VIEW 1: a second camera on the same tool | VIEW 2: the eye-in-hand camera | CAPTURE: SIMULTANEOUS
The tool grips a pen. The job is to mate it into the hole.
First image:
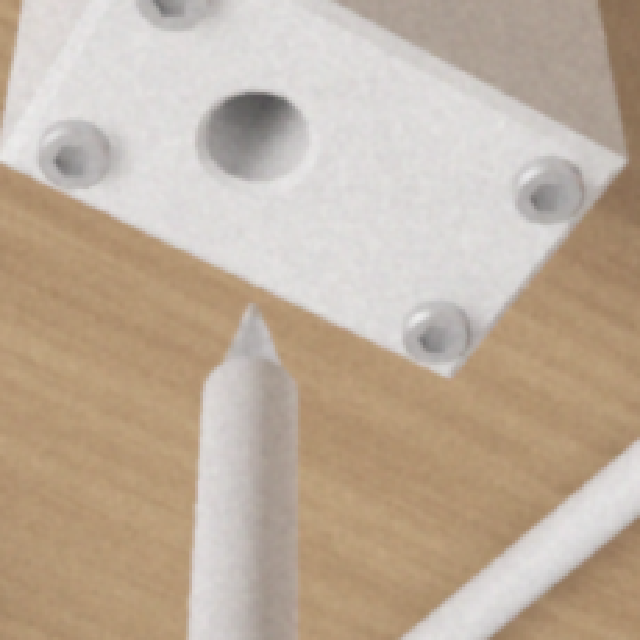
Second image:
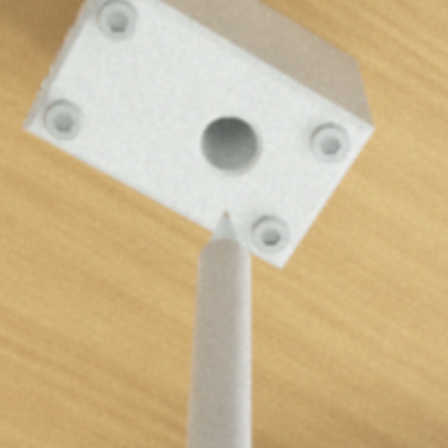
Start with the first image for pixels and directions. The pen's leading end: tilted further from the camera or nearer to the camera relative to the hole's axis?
Further
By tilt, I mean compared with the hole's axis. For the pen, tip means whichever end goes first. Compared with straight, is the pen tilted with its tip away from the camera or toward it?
It's tilted with its tip away from the camera.
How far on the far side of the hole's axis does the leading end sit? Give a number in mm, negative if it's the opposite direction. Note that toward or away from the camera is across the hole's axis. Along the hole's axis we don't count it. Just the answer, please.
-1
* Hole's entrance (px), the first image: [257, 142]
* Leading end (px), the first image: [253, 307]
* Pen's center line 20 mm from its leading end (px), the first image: [249, 436]
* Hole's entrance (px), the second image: [228, 145]
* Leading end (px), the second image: [225, 212]
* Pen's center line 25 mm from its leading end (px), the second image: [223, 302]
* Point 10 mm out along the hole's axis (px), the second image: [227, 166]
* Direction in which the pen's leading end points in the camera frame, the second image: [0.00, -0.59, 0.81]
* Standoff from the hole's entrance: 27 mm
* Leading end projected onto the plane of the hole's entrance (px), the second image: [228, 151]
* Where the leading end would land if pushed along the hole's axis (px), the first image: [257, 133]
